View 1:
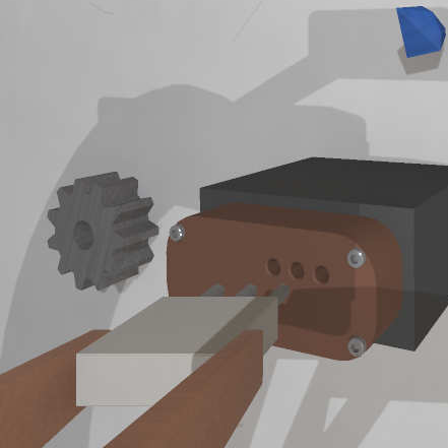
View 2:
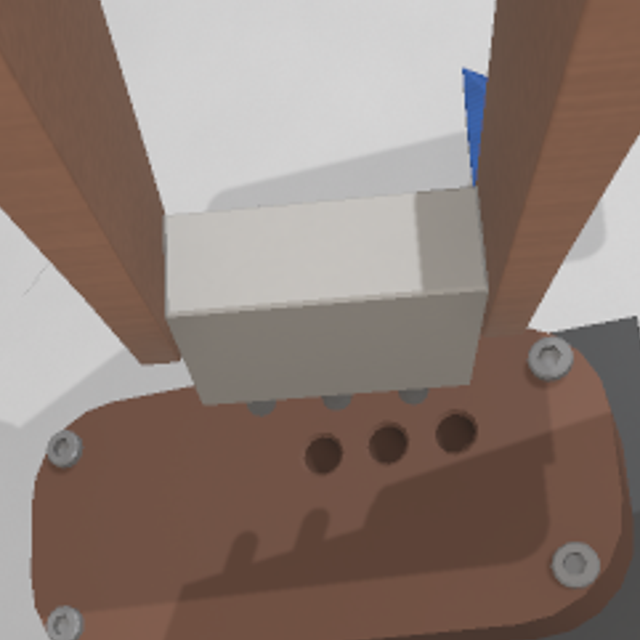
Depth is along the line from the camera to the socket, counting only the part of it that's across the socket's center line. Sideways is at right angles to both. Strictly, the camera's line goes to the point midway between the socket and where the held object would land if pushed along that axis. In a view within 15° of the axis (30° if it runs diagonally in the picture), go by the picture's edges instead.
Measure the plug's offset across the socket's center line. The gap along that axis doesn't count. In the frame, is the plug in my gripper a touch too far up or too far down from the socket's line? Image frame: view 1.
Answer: up
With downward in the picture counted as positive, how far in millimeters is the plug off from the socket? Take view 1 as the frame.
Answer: -2 mm
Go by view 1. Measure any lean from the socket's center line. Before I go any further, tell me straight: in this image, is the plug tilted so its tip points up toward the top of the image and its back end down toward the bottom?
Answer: Yes
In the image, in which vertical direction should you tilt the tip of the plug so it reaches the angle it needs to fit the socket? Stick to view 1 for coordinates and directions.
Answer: Down
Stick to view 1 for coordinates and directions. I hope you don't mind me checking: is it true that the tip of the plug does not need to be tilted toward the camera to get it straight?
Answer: No
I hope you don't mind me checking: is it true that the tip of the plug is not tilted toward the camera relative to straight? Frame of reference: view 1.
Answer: Yes
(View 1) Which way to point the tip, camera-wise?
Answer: Toward the camera.
